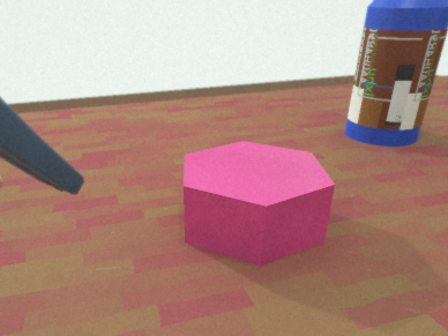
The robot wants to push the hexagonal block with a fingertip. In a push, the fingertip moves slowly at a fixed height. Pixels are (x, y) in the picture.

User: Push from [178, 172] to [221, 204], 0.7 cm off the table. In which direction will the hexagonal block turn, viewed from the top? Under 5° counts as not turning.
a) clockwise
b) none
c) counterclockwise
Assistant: c
